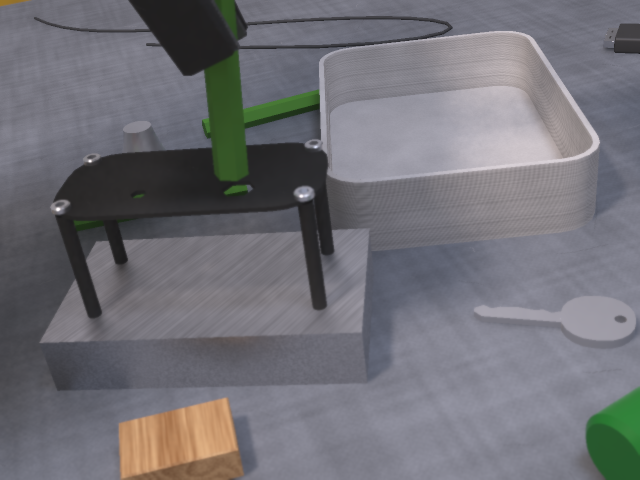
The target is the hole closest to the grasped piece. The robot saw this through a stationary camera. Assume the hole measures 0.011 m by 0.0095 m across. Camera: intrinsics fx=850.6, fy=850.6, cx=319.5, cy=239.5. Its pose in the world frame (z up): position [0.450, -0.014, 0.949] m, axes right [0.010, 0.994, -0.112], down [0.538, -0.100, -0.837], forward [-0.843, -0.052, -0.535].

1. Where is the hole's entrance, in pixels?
(238, 188)
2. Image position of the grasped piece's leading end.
(231, 174)
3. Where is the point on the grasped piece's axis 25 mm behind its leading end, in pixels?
(224, 97)
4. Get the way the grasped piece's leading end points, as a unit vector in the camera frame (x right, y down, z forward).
[0.03, 0.86, 0.51]
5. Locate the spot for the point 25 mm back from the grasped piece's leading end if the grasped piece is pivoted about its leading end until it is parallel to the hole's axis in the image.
(217, 99)
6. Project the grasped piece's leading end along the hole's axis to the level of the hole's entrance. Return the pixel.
(235, 195)
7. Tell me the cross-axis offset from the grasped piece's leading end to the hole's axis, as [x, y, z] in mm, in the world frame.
[-4.2, 0.5, 0.0]
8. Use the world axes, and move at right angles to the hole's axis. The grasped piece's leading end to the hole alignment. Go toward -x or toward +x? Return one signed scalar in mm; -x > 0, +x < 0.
4.2
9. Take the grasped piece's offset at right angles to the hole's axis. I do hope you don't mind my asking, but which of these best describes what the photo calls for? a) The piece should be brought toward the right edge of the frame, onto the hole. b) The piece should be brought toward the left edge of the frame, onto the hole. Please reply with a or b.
a
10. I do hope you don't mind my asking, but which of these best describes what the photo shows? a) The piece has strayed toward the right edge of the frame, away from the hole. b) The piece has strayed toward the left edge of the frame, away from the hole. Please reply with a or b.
b
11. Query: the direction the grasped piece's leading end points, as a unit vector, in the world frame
[0.04, -0.08, -1.00]
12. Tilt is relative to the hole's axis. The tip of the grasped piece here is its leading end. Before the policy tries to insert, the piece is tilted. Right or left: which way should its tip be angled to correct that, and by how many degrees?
Right, 5 degrees
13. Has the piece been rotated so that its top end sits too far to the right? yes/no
yes
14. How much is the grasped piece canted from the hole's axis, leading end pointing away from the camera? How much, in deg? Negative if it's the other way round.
-1
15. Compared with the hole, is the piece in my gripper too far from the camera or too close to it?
It's too close to the camera.
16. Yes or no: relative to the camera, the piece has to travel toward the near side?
No
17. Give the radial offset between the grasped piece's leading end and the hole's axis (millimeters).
4.2 mm
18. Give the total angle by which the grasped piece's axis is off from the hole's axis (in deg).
5 deg
